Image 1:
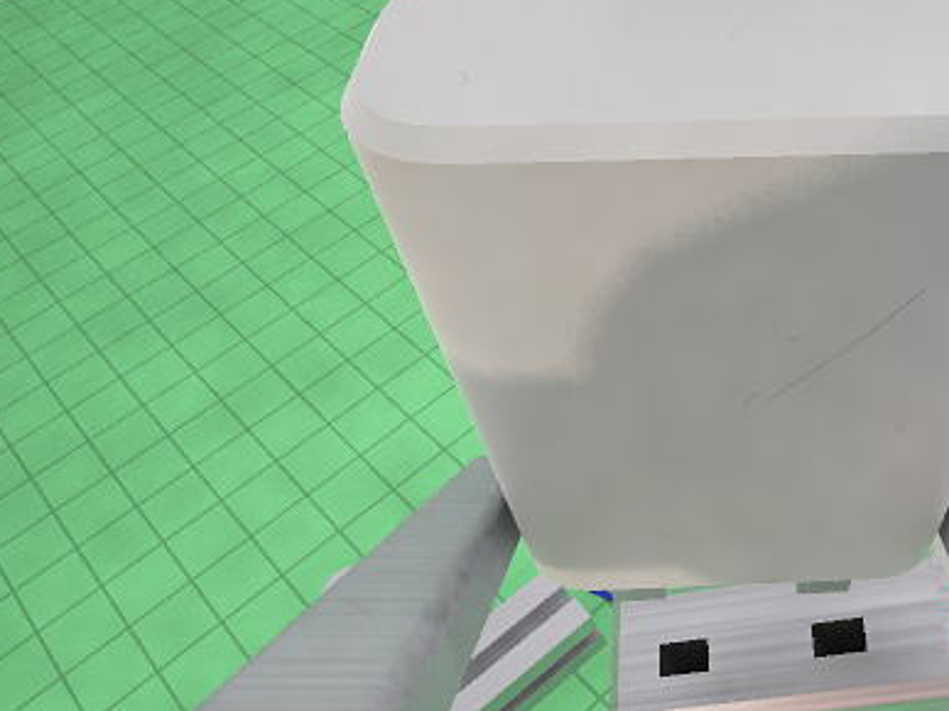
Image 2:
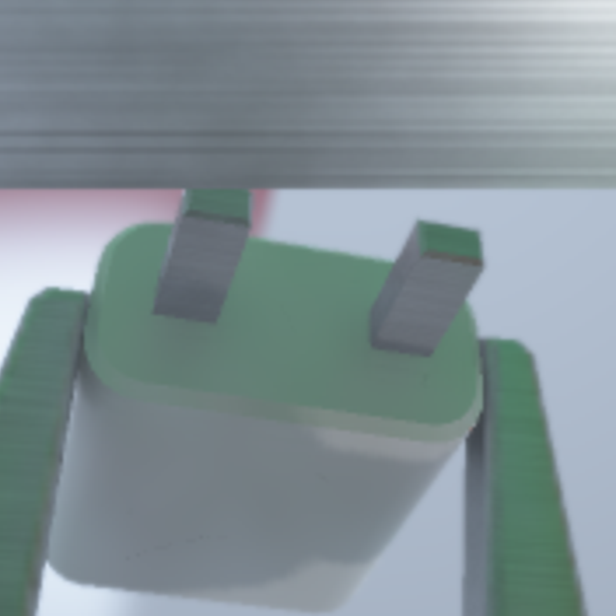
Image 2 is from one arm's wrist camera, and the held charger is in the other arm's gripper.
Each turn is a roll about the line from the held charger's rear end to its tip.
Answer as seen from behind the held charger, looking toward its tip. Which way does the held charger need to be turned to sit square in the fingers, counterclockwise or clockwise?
Clockwise

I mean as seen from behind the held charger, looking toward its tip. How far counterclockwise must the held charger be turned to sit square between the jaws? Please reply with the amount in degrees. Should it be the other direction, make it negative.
-3
